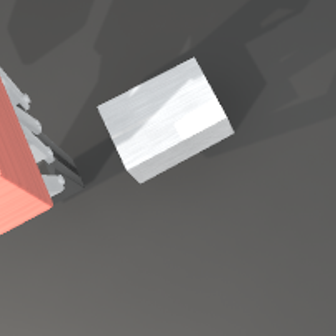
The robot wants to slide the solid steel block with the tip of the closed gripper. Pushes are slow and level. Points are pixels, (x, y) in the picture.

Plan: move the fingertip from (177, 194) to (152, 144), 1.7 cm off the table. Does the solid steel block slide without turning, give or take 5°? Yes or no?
No
